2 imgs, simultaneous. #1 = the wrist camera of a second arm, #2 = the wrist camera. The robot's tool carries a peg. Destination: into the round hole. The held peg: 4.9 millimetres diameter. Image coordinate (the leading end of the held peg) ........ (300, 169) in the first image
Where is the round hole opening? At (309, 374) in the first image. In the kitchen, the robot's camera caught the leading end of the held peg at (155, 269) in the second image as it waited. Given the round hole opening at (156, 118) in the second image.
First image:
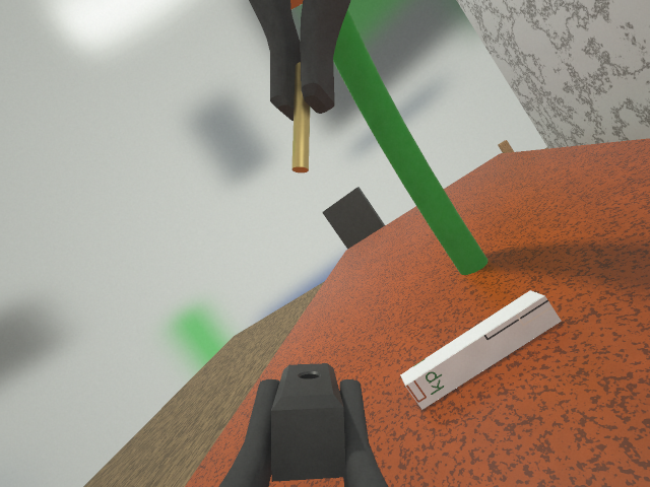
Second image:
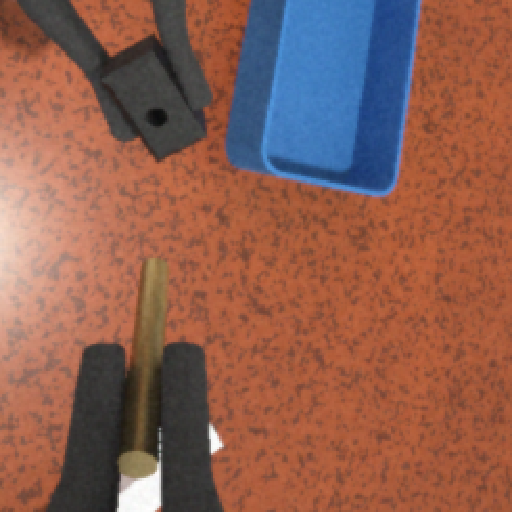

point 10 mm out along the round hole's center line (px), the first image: (308, 337)
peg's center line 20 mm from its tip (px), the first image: (302, 106)
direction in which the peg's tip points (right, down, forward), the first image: [-0.02, 0.99, -0.12]
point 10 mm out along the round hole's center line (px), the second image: (156, 137)
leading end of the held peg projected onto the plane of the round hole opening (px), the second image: (161, 114)
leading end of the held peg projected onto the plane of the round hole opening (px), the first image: (303, 375)
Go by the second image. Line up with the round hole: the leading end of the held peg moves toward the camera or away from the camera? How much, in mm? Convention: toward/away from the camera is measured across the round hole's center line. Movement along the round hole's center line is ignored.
away, 1.2 mm
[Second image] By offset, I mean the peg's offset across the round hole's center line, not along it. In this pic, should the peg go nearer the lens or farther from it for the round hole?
Farther
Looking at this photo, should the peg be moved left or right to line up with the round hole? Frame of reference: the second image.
It should be moved left.
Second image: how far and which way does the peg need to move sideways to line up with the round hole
1.1 mm left
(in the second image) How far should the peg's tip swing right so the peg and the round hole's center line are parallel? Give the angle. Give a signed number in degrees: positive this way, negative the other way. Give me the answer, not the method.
-2
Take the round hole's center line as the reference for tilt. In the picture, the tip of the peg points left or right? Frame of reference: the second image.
right
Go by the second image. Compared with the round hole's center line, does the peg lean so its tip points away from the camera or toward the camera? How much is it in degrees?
toward, 1 degree
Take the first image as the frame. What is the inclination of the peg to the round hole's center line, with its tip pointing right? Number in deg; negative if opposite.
-3
